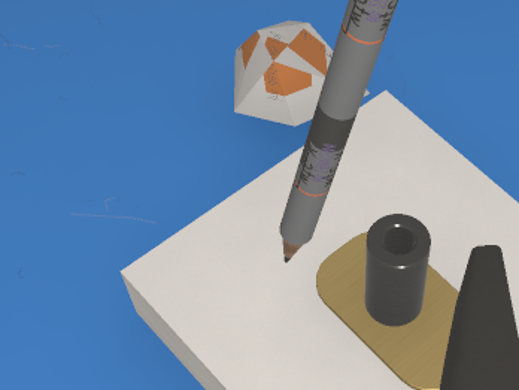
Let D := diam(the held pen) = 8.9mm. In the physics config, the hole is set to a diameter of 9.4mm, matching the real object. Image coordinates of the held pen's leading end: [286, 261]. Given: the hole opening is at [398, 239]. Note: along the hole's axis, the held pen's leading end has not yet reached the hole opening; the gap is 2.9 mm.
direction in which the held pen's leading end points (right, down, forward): [-0.26, 0.50, 0.83]
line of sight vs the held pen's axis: 32°
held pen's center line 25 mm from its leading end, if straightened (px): [280, 209]
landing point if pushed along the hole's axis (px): [286, 266]
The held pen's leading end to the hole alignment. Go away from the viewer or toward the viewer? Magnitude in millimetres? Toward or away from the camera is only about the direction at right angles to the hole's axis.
8.5 mm away
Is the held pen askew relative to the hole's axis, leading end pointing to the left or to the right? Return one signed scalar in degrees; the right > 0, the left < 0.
-13
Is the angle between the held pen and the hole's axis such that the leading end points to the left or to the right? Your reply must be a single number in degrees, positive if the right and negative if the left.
-13
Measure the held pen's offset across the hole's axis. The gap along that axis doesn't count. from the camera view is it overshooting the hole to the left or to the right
to the left
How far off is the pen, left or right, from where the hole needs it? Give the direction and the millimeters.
31.5 mm left
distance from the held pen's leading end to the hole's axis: 32.6 mm
